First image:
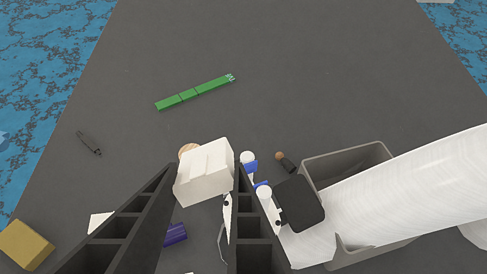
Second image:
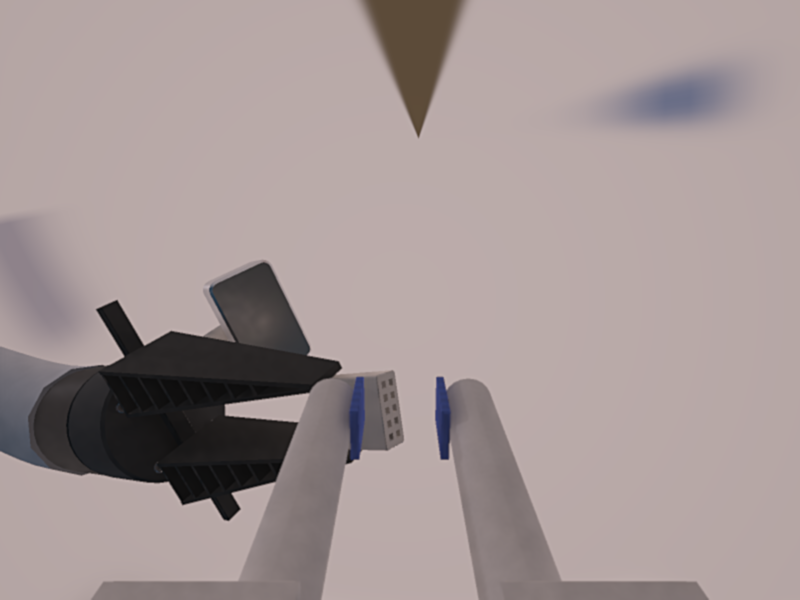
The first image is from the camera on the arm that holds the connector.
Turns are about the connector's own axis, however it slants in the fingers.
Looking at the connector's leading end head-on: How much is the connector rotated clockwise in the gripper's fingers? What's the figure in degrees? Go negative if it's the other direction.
22

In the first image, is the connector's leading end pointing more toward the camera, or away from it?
Away
